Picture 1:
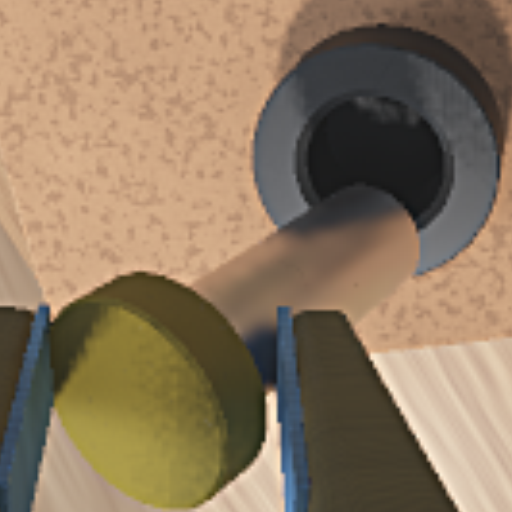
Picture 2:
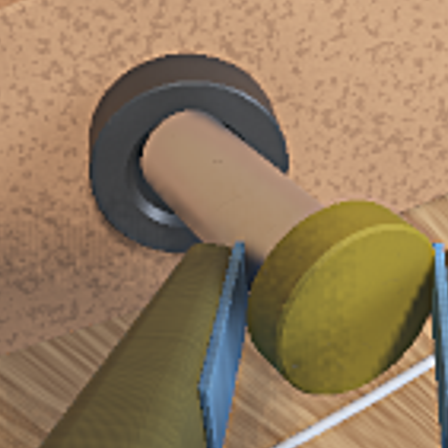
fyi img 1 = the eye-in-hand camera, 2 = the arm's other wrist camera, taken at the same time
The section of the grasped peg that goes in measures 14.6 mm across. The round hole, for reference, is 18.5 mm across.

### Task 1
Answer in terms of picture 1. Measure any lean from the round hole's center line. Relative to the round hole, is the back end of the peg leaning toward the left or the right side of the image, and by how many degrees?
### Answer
Toward the left side, 19 degrees
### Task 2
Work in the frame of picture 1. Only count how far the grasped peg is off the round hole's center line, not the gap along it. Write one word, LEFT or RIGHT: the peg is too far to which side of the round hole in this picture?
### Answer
RIGHT
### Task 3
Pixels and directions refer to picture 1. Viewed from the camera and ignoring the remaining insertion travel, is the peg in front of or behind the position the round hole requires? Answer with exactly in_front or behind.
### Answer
behind
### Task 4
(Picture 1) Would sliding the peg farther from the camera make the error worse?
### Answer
Yes
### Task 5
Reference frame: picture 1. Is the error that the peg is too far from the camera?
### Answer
Yes
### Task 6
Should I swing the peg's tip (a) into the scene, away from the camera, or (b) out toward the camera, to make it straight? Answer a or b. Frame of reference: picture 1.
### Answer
a
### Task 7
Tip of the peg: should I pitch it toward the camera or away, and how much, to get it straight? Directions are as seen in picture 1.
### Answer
Away, 8°
